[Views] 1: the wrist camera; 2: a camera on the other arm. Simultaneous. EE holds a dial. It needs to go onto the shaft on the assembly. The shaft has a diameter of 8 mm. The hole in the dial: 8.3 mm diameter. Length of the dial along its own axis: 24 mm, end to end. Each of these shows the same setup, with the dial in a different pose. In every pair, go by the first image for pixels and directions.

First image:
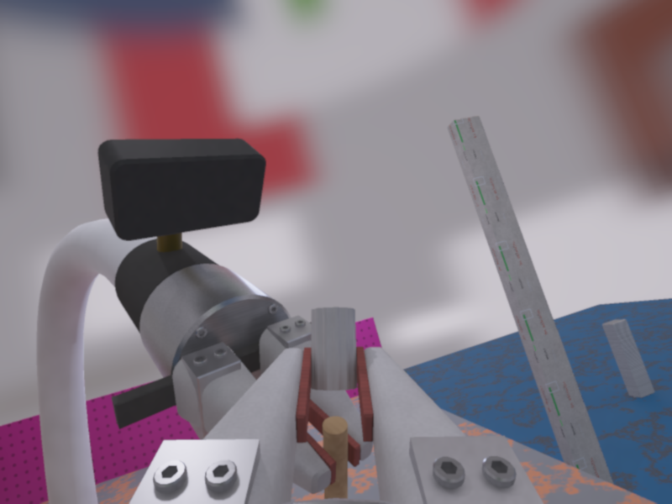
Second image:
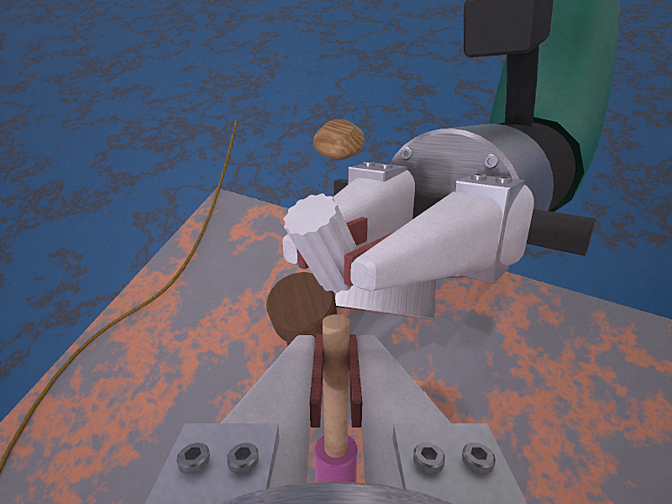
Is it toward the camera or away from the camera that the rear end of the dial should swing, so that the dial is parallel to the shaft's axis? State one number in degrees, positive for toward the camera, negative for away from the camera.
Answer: 32

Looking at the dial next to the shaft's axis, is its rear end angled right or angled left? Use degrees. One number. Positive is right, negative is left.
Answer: 0
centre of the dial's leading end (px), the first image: [334, 388]
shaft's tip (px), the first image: [335, 424]
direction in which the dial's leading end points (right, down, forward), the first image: [0.01, 0.97, -0.26]

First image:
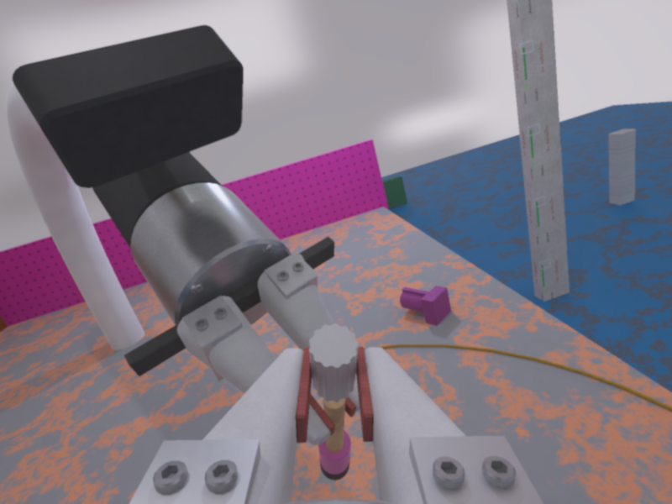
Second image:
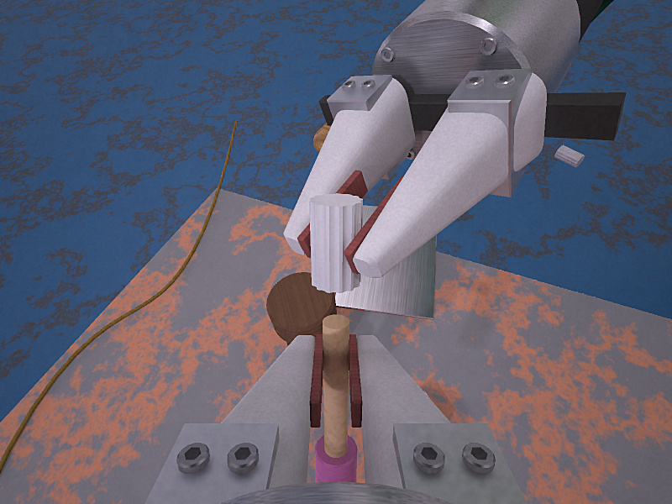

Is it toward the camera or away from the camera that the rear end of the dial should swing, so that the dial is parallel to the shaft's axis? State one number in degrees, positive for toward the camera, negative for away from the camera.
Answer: 0

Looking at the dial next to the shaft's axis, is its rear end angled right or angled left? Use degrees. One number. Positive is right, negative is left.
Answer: 0
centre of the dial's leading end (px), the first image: [333, 381]
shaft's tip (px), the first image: [334, 397]
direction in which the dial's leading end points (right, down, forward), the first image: [0.00, 0.69, 0.73]

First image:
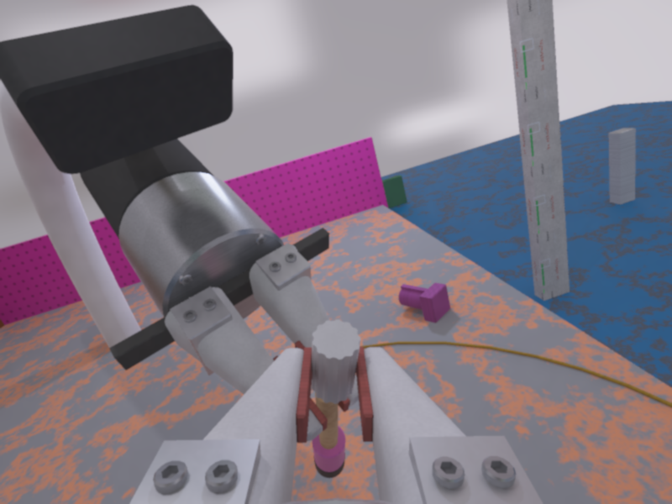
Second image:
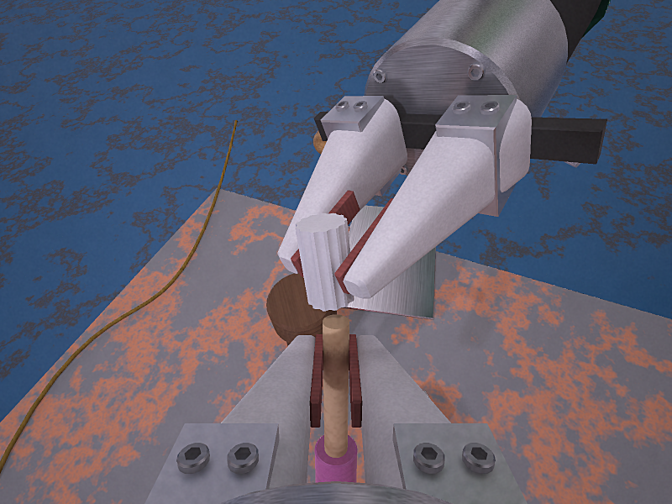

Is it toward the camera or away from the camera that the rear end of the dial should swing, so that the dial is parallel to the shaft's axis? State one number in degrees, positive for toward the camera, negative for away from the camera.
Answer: 7

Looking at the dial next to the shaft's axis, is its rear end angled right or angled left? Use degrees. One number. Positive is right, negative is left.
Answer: 3
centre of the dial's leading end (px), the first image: [332, 383]
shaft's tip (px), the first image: [326, 391]
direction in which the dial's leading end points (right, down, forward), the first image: [-0.05, 0.77, 0.64]
